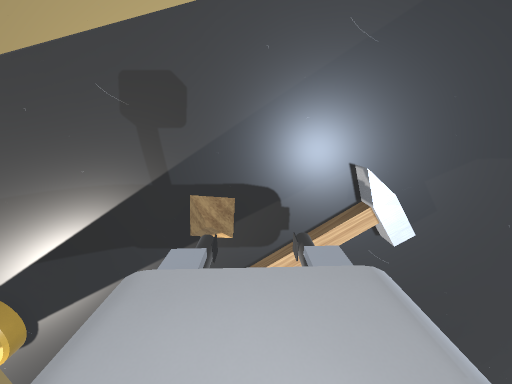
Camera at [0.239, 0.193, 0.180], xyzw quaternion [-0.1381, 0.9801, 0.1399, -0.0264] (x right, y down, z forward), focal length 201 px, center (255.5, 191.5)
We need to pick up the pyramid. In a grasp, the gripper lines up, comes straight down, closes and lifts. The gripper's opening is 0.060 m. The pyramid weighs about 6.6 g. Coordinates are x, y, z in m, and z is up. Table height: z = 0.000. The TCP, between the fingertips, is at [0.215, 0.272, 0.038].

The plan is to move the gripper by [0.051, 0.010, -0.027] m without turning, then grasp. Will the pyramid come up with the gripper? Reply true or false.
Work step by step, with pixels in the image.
Open fingertips: [165, 222] and [230, 221]
Their height above the table: 0.011 m
Way in: clear.
The fingers overlap it by 0.005 m from their tips.
They meet a corner or a slope.
That's too steep for friction to hold.
Answer: false

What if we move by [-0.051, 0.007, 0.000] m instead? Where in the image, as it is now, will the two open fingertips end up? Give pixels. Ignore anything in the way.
[276, 264] and [348, 263]
